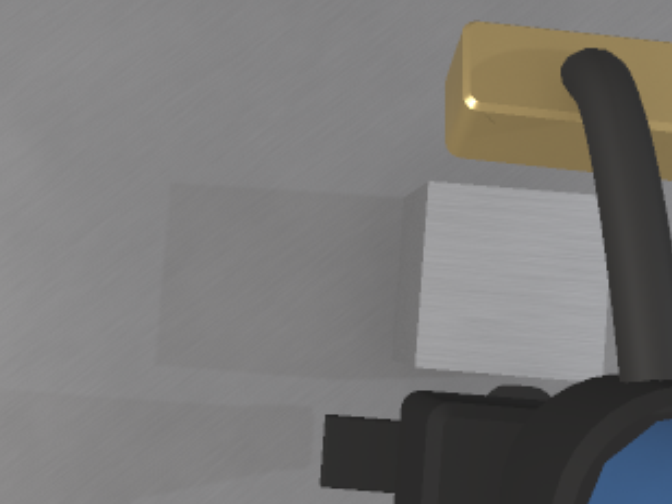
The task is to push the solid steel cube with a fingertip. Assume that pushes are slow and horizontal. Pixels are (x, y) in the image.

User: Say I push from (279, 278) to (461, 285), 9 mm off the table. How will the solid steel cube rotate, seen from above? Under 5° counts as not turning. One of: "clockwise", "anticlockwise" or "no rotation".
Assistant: no rotation
